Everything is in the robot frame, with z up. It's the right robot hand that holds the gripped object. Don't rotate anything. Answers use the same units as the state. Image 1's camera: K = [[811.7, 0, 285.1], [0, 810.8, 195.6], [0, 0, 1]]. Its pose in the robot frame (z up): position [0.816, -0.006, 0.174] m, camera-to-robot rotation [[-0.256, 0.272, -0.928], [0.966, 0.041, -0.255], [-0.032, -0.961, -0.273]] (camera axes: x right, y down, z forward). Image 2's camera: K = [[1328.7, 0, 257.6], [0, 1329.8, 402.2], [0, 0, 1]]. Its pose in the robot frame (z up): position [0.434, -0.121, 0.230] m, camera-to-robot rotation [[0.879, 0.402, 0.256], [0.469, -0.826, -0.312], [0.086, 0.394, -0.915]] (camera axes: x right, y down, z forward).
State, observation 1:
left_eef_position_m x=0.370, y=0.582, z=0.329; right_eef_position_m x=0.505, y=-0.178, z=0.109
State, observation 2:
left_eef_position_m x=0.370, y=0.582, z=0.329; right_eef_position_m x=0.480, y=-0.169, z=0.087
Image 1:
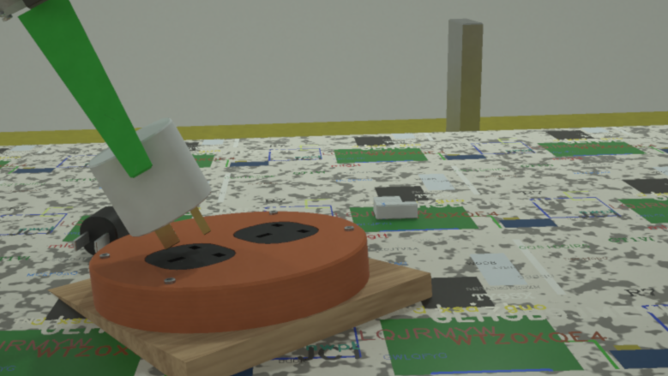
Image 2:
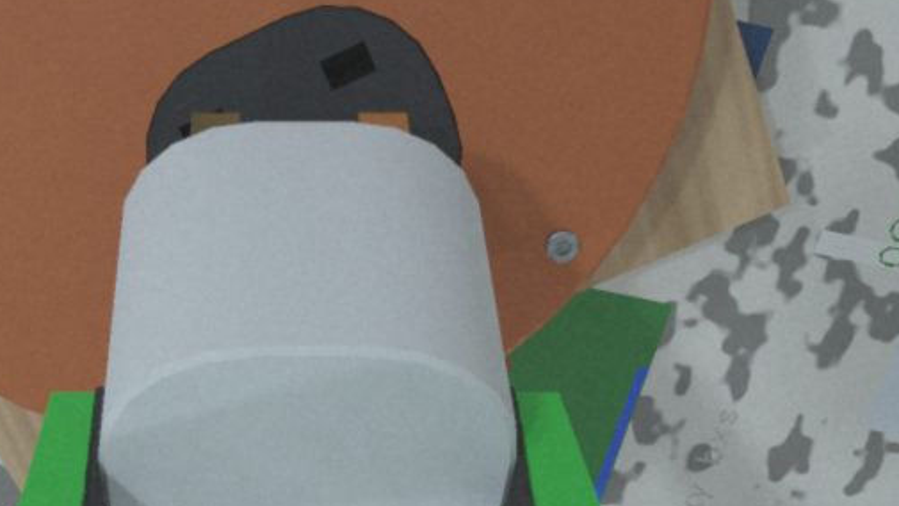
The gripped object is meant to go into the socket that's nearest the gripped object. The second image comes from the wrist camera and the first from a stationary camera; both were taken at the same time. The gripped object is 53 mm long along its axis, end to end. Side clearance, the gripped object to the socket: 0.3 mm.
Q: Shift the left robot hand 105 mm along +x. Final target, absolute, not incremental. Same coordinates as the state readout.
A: x=0.475, y=0.582, z=0.329
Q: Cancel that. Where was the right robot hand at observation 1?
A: x=0.505, y=-0.178, z=0.109
